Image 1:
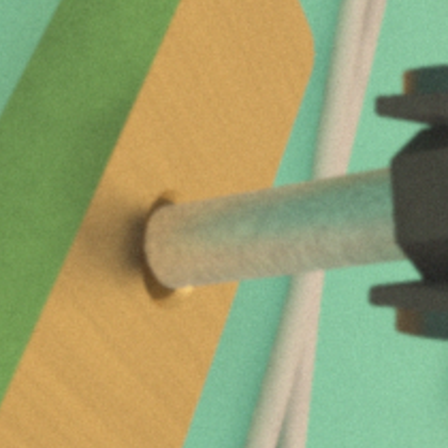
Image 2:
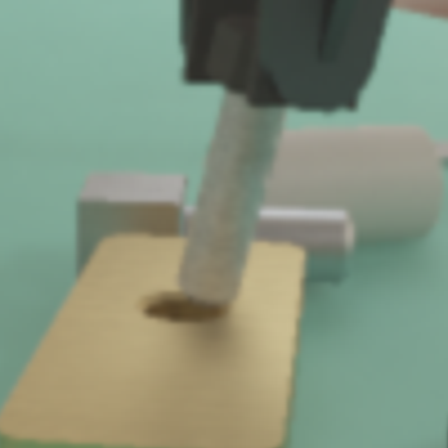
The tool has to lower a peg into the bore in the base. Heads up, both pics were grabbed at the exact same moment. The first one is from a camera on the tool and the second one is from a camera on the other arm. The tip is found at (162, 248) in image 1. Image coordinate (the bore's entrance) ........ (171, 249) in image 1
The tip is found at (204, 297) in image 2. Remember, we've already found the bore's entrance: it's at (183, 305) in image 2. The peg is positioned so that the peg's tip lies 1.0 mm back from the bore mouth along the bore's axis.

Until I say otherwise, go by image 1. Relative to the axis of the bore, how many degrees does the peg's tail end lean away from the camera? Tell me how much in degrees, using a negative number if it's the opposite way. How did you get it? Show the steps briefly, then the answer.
If it were straight, the peg would be seen about 60° from end-on
It's seen about 52° from end-on
Its tail end leans 60 - 52 = 8° nearer to the camera, so its tip points further from the camera
=> -8

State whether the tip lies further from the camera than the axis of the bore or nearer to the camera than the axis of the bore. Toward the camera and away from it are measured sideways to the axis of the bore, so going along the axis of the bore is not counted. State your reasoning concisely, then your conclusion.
Image 1: tip at (162, 248), bore at (171, 249)
Image 2: tip at (204, 297), bore at (183, 305)
Let g be the gap along the axis, d the offset away from image 1's camera, and s the offset downward in image 1
s ≈ -0.1 mm
In image 1 it looks -1.2 mm out along the axis: 0.87 g + 0.5 d = -1.2
In image 2 it looks 3.6 mm across the axis (right is positive): -0.89 d - 0.46 s = 3.6
Solving: g = 0.9 mm, d = -4.0 mm
=> nearer
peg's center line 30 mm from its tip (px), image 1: (363, 218)
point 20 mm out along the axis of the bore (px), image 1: (308, 256)
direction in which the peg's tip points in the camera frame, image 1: [-0.83, 0.12, 0.55]
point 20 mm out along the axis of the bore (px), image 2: (186, 191)
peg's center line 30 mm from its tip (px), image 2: (248, 132)
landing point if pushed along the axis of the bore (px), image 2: (204, 302)
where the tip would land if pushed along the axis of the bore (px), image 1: (156, 248)

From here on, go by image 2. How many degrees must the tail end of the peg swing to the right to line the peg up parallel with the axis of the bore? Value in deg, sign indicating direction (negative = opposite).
-12

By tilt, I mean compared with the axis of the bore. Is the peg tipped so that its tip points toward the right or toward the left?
Its tip points toward the left.

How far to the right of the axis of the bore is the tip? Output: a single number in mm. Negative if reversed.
3.6

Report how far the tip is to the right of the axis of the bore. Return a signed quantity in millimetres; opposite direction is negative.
3.6
